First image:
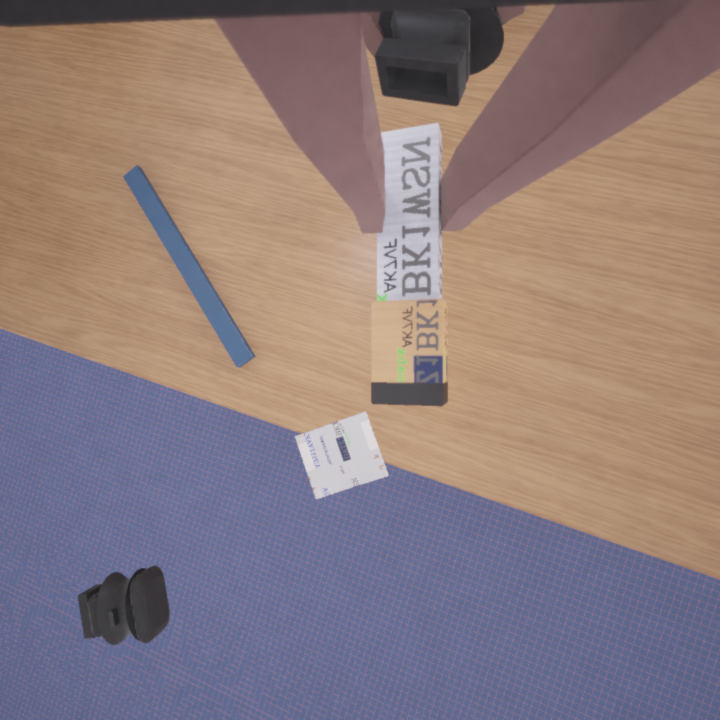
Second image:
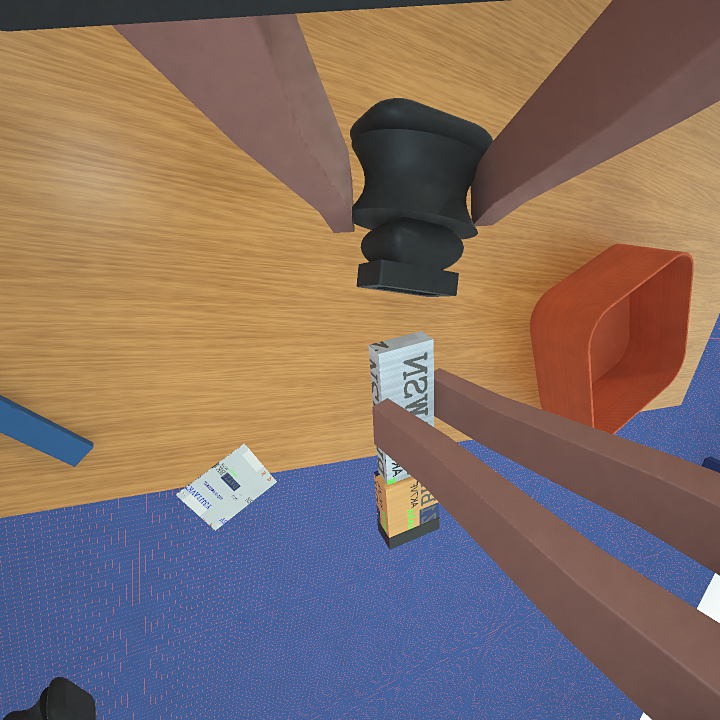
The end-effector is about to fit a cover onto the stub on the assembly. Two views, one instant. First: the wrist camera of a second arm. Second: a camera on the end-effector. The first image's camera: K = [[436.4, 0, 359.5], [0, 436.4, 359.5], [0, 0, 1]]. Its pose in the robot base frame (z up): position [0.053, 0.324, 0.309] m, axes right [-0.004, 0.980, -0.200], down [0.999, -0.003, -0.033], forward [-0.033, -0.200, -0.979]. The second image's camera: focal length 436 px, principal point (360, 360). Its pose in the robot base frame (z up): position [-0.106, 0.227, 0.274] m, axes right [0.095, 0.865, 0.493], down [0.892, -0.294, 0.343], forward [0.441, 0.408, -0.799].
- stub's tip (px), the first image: (409, 134)
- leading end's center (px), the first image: (416, 81)
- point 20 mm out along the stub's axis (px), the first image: (409, 81)
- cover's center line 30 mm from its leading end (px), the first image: (444, 21)
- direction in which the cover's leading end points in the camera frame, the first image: [-0.39, 0.90, -0.20]
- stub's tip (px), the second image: (401, 342)
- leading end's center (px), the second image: (406, 291)
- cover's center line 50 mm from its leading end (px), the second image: (420, 148)
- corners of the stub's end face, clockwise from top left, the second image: (368, 344), (421, 330), (433, 339), (378, 354)
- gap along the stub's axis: 19 mm
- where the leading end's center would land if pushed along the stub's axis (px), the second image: (407, 340)
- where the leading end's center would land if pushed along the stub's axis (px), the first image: (417, 133)
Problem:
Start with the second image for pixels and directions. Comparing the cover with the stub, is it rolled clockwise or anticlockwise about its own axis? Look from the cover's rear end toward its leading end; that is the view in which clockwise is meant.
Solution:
anticlockwise
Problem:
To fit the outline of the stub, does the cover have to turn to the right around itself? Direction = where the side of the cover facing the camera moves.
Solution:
no
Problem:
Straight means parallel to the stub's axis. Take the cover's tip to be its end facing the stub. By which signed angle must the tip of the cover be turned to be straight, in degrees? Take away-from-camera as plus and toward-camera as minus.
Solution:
+25°
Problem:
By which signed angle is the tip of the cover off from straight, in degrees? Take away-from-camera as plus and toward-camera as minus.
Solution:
-25°
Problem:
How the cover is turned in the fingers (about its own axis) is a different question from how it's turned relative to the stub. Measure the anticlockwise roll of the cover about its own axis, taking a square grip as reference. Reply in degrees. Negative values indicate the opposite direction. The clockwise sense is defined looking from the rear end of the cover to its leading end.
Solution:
27
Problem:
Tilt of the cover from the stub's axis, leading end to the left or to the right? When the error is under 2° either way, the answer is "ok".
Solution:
left
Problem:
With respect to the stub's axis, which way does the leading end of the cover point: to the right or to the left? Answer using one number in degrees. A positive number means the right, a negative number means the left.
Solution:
-8
